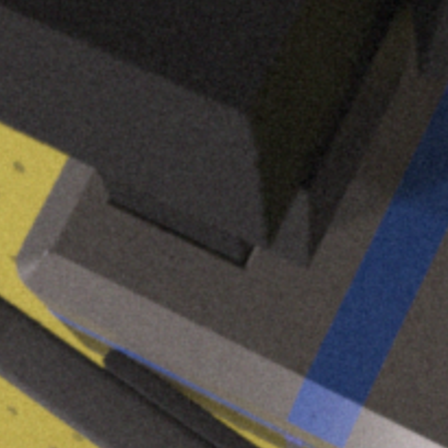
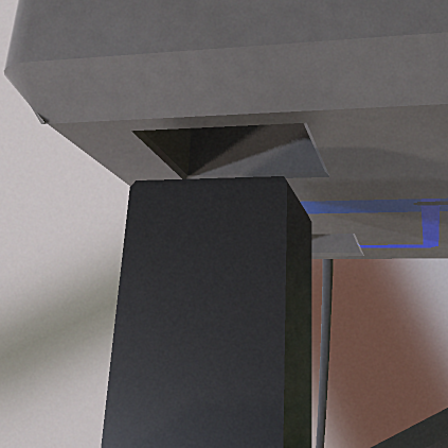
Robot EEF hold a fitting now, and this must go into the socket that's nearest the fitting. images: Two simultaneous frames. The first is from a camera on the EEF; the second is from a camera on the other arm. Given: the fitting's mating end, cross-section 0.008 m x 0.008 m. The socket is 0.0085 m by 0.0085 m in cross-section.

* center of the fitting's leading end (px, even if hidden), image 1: (208, 168)
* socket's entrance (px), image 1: (210, 167)
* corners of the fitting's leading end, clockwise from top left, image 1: (178, 82), (301, 137), (240, 259), (117, 199)
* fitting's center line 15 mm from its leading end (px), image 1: (189, 86)
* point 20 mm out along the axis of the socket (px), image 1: (184, 54)
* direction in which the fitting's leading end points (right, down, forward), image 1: [0.19, 0.29, 0.94]
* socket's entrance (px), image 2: (238, 155)
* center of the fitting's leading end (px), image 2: (227, 198)
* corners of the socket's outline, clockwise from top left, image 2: (137, 132), (302, 125), (325, 175), (187, 179)
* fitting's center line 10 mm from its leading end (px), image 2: (217, 403)
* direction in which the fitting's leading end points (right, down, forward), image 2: [0.04, -0.90, 0.43]
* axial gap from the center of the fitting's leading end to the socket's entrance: 2 mm
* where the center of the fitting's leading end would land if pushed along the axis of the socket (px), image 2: (229, 157)
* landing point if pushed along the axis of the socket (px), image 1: (211, 178)
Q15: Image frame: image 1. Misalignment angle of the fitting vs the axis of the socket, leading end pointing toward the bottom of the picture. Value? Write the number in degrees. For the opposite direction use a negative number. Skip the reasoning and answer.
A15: 0
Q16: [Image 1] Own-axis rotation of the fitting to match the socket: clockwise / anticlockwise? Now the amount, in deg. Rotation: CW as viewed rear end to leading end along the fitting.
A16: 0 degrees
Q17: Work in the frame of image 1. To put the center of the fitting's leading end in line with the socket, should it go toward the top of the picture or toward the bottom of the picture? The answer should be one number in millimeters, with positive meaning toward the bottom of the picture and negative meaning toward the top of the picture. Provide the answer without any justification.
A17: -1
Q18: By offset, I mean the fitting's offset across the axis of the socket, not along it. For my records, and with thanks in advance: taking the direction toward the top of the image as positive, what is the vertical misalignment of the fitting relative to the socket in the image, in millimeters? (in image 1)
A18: -1 mm
